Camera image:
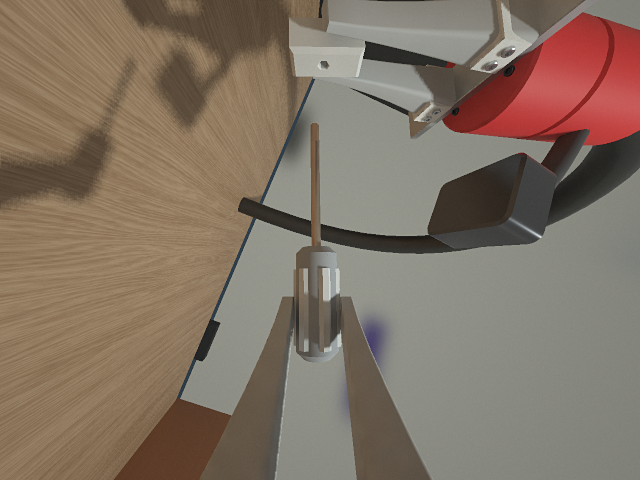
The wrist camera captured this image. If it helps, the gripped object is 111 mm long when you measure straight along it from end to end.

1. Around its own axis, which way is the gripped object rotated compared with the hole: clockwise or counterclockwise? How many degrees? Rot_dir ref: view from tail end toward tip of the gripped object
Unclear from this view: probably between 24° clockwise and 7° counterclockwise. A closer look or another angle would help.
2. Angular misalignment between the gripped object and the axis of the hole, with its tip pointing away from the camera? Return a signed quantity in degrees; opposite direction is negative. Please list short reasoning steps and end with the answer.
If it were straight, the gripped object would be seen about 60° from end-on
It's seen about 54° from end-on
Its tail end leans 60 - 54 = 6° closer to the camera, so its tip points farther from the camera
Answer: 6
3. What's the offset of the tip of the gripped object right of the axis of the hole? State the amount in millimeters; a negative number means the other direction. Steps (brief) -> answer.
Tip at x=314, y=124, hole at x=323, y=65
Gap along the axis ≈ 26.7 mm
Pushed straight in, it lands at x=314, y=75
Its miss has a component of 8.6 px left
Scale that way ≈ 1.98 px/mm
Offset = 8.6 / 1.98 = 4.3 mm
Answer: -4.3
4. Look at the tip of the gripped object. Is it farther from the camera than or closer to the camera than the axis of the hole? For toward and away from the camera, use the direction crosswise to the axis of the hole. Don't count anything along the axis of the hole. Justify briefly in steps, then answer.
Tip at x=314, y=124, hole at x=323, y=65
Gap along the axis ≈ 26.7 mm
Pushed straight in, it lands at x=314, y=75
Its miss has a component of 9.7 px farther from the camera
Scale that way ≈ 1.59 px/mm
Offset = 9.7 / 1.59 = 6.1 mm
Answer: farther
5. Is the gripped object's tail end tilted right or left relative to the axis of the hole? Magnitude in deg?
right, 1°
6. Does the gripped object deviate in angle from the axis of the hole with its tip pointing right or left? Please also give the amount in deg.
left, 1°
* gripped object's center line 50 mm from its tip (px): x=315, y=220
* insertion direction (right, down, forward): [0.00, -1.00, 0.07]
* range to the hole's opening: 14.2 cm
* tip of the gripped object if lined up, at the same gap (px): x=323, y=117
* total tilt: 5°
